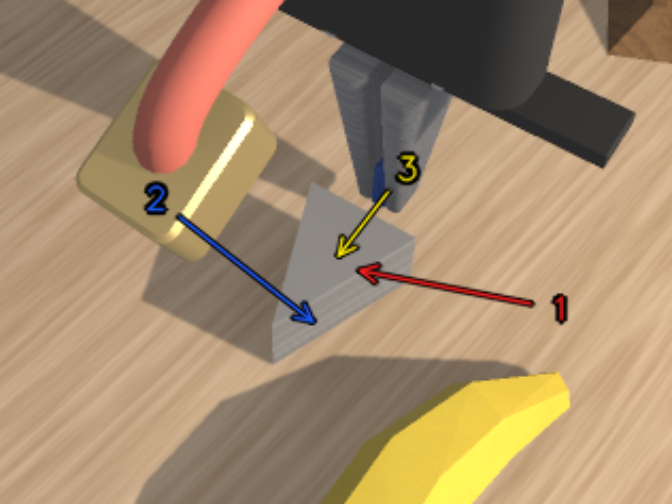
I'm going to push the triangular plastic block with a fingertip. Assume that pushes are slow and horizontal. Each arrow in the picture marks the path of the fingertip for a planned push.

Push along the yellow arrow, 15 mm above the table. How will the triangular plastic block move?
It slides along with almost no turn.
